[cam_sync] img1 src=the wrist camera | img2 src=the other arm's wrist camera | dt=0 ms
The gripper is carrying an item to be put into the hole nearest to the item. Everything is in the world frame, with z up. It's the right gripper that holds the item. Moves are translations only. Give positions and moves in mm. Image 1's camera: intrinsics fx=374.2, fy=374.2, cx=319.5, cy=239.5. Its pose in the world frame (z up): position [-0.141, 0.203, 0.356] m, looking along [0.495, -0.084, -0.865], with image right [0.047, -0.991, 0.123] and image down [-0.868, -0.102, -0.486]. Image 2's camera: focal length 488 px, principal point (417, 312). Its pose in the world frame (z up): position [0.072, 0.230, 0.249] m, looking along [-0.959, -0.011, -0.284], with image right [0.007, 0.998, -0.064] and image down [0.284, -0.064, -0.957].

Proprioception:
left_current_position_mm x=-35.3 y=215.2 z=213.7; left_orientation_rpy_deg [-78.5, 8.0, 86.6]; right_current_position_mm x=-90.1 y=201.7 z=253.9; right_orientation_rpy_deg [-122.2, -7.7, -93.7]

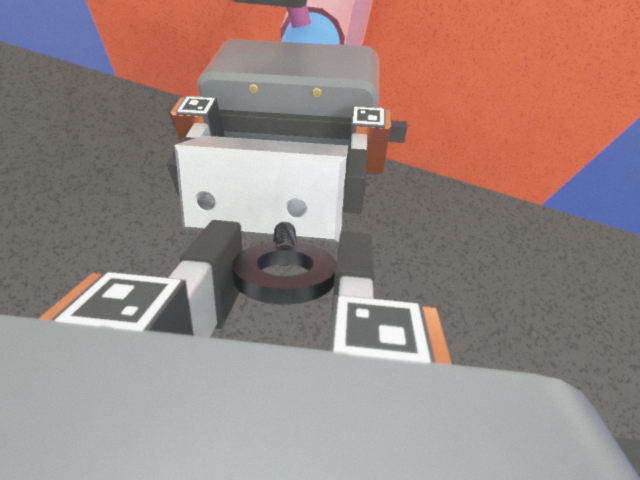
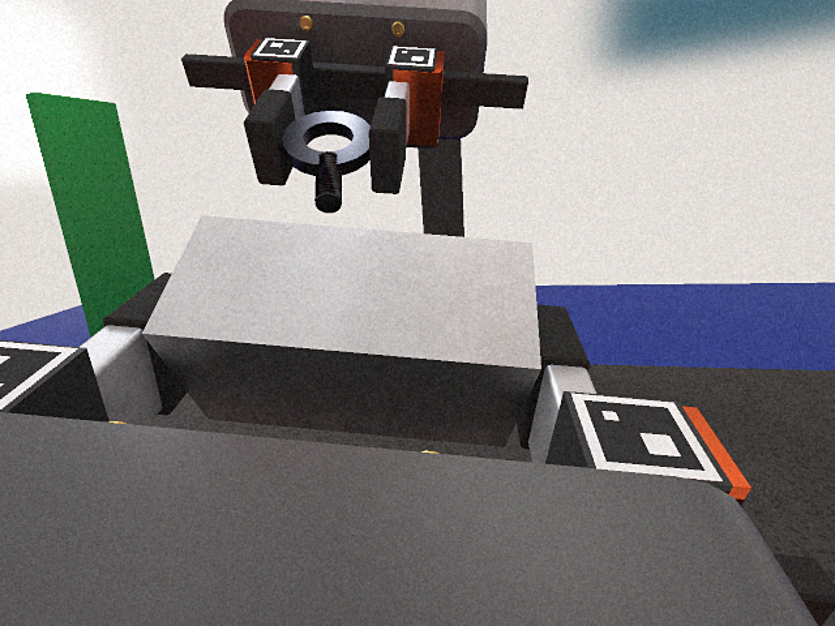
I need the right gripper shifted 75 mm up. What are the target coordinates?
x=-90.1 y=201.7 z=328.9

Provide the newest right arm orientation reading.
[-122.2, -7.7, -93.7]
